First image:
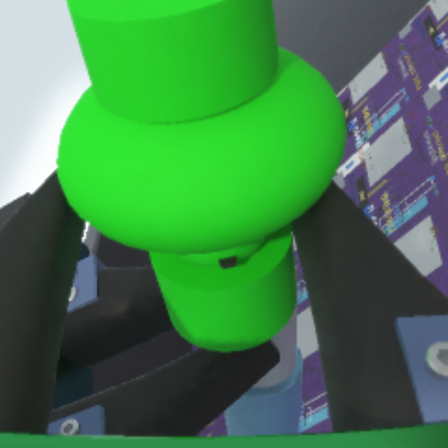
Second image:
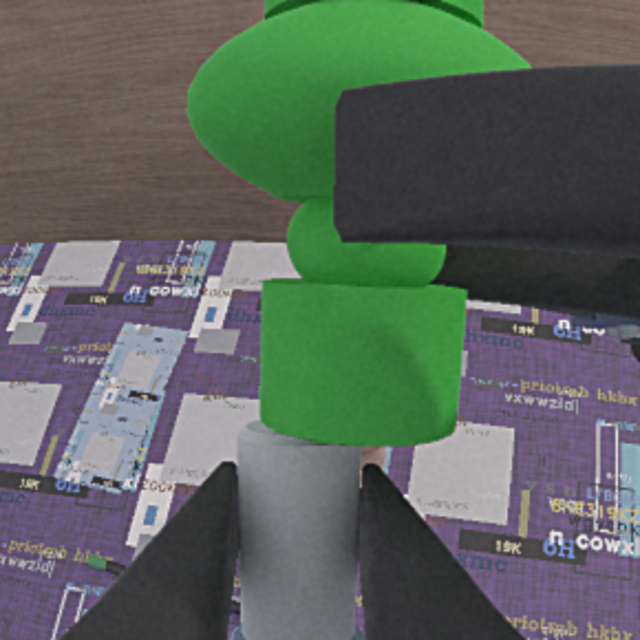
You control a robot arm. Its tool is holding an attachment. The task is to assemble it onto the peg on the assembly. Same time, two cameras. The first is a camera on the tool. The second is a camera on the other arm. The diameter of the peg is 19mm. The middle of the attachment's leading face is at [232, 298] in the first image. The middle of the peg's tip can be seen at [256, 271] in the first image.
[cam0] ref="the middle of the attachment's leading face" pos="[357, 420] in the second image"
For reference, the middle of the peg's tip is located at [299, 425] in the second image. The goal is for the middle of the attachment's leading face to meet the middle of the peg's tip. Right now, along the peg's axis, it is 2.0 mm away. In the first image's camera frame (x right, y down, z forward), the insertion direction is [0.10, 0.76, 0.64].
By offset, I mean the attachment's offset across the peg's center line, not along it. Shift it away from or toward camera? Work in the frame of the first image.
Away

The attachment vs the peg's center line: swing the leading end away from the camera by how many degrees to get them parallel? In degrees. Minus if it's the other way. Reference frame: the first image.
-2.0

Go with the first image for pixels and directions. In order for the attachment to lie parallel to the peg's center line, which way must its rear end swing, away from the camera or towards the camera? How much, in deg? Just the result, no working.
2.0° away

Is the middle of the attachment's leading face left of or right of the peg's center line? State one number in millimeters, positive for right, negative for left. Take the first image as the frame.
-6
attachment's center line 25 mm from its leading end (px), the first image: [215, 215]
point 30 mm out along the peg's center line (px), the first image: [250, 166]
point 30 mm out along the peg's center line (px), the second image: [299, 228]
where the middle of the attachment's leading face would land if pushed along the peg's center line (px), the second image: [357, 434]
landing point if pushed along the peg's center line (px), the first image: [232, 304]

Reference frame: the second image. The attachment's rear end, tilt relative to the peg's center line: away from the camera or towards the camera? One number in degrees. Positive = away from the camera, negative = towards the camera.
-4.0

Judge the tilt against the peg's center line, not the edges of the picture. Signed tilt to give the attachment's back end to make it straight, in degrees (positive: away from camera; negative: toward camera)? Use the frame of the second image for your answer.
+4.0°

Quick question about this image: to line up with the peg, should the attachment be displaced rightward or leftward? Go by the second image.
It should be displaced leftward.

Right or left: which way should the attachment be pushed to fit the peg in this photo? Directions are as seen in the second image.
It should be pushed to the left.
